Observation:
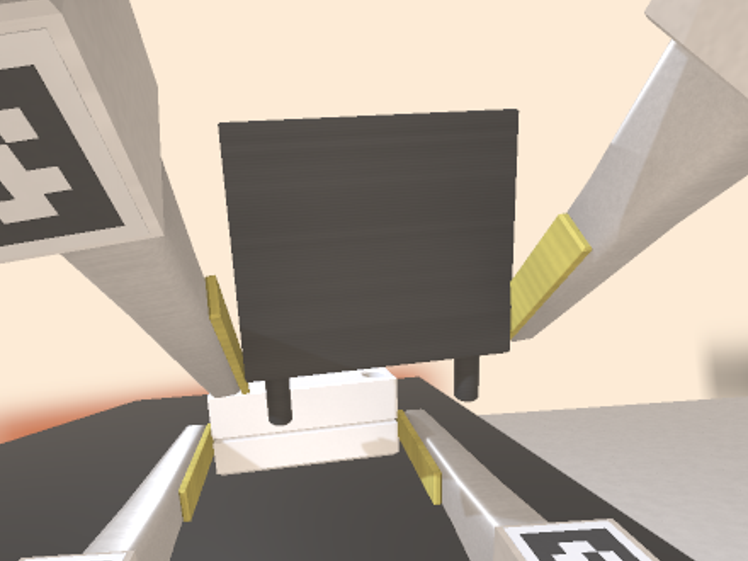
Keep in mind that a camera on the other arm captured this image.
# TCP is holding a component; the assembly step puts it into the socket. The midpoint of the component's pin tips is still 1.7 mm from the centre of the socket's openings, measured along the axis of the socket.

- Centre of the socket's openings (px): (301, 381)
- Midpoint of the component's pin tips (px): (375, 409)
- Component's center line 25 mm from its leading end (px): (371, 295)
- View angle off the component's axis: 66 degrees
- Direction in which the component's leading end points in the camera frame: [0.08, 0.97, 0.22]
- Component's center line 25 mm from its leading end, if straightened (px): (371, 295)
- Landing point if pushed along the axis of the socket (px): (376, 417)

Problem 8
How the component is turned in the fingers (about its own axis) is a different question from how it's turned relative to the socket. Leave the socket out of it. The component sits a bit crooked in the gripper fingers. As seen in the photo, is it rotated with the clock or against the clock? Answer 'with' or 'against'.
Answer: against

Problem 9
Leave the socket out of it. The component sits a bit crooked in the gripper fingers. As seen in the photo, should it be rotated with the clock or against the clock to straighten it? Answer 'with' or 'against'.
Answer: with

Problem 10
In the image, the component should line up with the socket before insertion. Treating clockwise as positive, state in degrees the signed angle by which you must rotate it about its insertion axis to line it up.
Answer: +2°

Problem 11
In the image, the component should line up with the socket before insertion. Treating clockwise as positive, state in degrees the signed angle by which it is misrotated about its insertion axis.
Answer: -2°

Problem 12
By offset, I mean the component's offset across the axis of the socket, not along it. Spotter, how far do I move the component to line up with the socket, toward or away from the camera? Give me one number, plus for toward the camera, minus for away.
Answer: -25.7 mm

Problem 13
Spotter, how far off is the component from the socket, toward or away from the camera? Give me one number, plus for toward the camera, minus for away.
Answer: +25.7 mm

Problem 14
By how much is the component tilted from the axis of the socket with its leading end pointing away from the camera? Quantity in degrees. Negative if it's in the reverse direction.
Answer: 0
